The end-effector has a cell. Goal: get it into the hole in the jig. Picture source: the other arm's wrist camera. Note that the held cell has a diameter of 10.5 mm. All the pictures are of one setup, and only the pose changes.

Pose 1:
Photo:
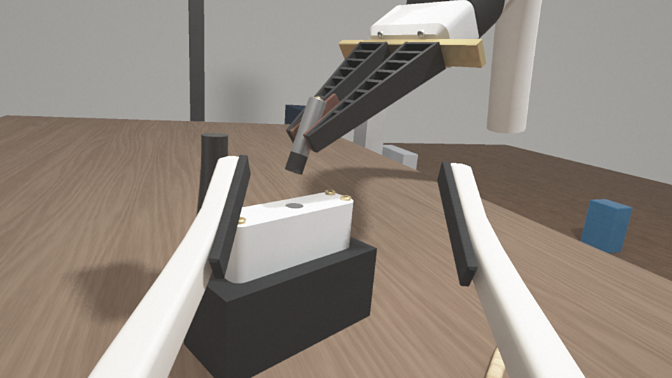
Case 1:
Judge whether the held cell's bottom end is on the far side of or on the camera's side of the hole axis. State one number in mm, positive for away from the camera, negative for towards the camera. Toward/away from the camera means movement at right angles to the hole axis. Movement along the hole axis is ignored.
-3.0

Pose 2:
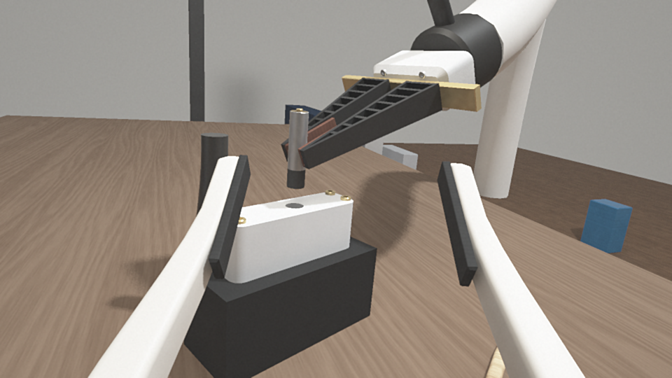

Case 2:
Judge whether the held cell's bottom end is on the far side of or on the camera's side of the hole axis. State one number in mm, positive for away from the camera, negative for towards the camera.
0.0

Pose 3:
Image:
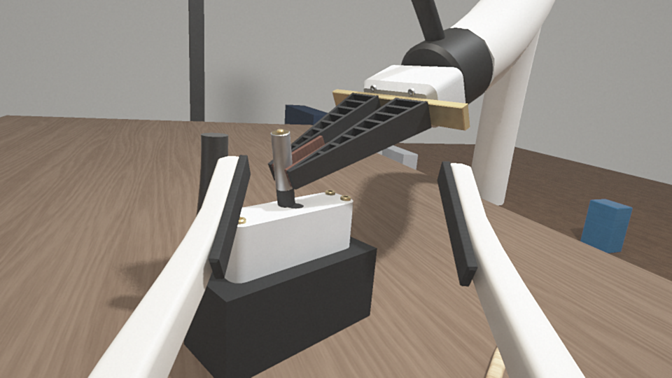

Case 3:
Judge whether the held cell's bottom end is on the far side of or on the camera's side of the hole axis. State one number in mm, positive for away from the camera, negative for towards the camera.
-0.6

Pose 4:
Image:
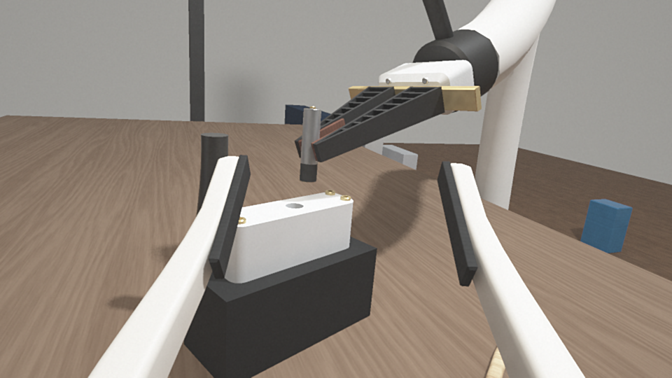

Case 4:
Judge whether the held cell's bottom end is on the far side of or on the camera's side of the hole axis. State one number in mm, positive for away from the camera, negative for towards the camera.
12.5

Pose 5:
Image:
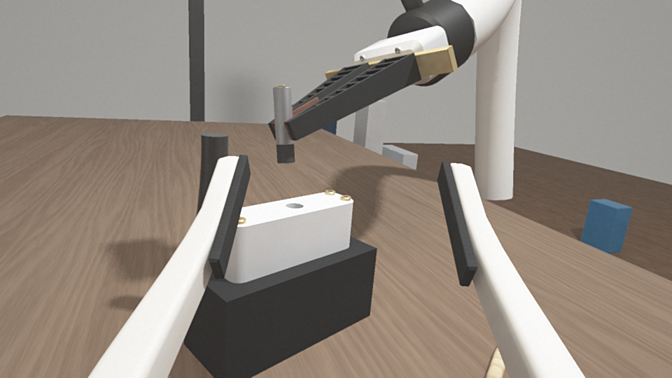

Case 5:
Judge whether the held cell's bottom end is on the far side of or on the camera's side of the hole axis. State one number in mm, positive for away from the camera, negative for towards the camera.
7.8

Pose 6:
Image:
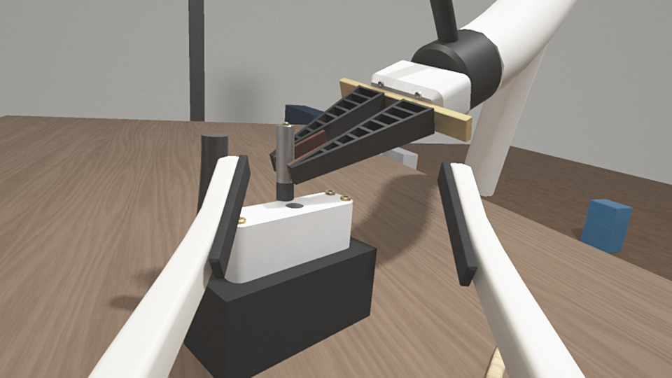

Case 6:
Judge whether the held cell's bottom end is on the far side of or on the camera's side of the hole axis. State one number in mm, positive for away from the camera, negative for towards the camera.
1.0

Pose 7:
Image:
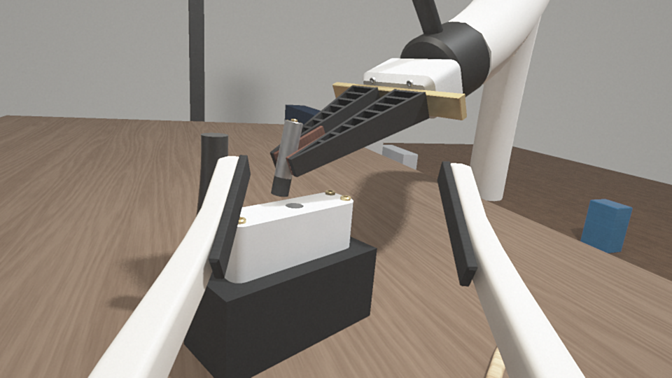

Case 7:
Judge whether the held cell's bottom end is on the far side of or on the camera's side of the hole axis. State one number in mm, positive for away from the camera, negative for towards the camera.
2.2

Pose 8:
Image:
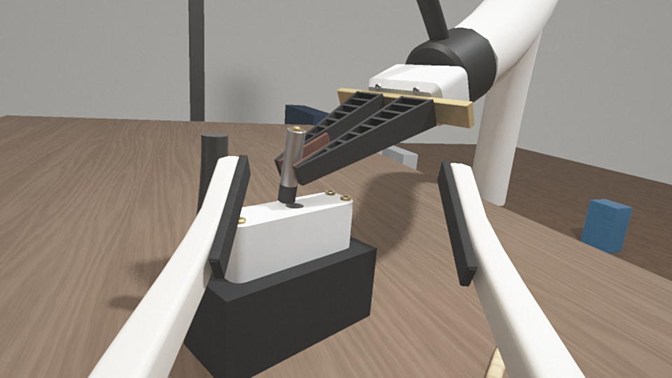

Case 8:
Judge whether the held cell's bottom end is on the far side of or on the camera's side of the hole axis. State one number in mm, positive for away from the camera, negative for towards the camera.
1.5
